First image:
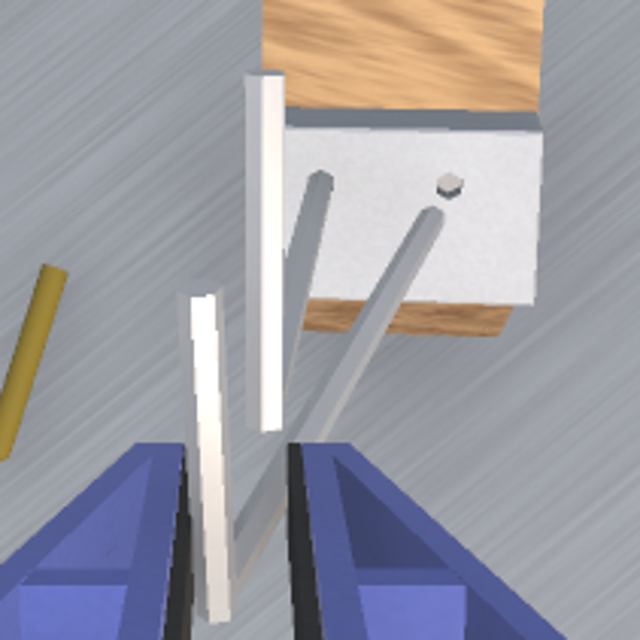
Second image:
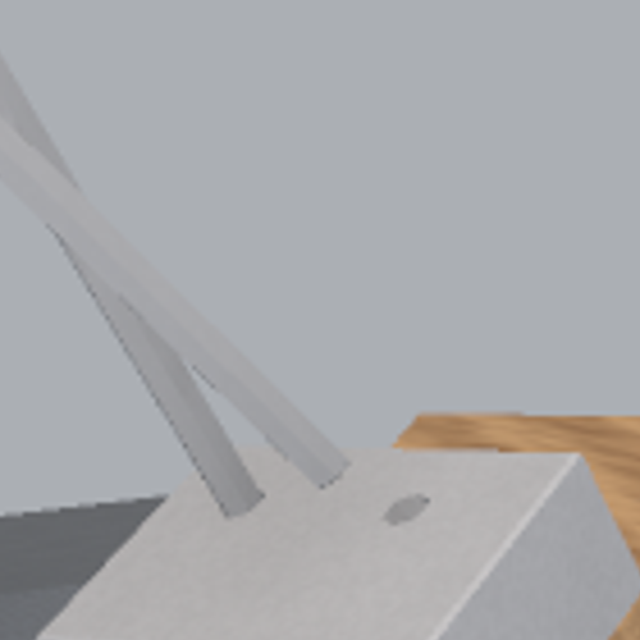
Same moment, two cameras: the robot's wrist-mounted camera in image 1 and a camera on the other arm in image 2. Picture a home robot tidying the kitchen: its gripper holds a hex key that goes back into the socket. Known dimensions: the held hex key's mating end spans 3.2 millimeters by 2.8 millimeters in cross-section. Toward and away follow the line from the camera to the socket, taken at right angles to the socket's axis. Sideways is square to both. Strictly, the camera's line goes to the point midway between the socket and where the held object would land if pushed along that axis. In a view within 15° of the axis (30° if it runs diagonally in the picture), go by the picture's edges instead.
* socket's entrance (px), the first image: [449, 186]
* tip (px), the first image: [433, 216]
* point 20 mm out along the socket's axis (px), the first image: [452, 232]
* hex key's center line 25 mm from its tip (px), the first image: [378, 311]
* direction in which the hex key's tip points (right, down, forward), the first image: [0.33, -0.40, 0.85]
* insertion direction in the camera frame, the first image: [0.11, -0.28, 0.95]
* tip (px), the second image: [332, 473]
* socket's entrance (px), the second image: [405, 509]
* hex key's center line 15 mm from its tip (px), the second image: [174, 318]
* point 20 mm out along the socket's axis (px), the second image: [273, 270]
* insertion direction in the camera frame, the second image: [0.30, 0.77, 0.56]
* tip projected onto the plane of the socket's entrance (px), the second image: [366, 531]
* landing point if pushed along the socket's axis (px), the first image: [432, 205]
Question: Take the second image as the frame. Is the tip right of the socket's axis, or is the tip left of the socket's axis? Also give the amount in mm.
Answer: 3 mm left
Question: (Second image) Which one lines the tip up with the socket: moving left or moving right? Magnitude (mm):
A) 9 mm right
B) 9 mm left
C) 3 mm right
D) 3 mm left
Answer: C
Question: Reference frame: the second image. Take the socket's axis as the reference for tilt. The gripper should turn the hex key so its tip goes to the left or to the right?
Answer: So the tip goes to the left.
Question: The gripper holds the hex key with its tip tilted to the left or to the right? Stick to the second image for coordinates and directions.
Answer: The tip is tilted to the right.
